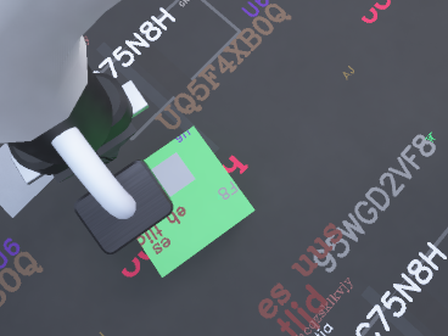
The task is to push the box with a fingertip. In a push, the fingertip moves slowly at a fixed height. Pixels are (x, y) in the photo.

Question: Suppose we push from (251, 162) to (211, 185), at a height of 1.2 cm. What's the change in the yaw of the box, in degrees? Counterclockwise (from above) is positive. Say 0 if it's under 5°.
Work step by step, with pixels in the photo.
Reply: In the photo, it goes mostly left.
The center of mass is at (180, 201).
The push's line passes through the center of mass.
Pushing left, through the center of mass, slides it with almost no turn.
Answer: 0
